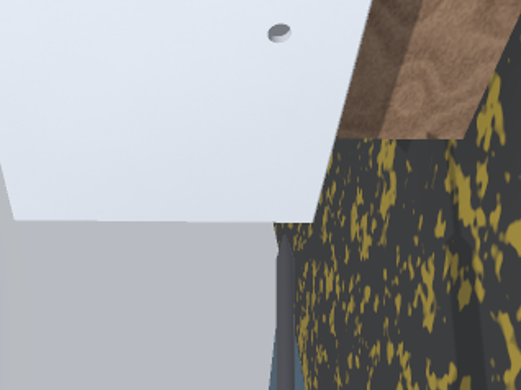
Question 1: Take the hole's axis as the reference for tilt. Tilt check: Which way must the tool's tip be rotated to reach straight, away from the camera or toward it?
The tip must be rotated 8° away from the camera.
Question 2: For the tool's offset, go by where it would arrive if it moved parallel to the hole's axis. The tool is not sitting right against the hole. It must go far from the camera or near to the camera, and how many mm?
Near to the camera, by 9.4 mm.
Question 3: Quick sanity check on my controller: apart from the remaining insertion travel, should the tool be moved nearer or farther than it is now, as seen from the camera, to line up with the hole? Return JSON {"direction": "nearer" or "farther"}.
{"direction": "nearer"}
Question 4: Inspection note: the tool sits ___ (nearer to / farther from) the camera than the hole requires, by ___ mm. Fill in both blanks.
Farther from, 9.4 mm
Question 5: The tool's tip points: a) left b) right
b
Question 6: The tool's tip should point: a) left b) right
a
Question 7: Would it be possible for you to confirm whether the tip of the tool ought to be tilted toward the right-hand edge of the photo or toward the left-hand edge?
It ought to be tilted toward the left-hand edge.
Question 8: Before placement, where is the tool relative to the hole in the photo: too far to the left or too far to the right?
It's too far to the left.
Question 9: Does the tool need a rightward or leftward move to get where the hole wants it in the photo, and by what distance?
Rightward, 1.6 mm
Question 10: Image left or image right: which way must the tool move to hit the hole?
Image right
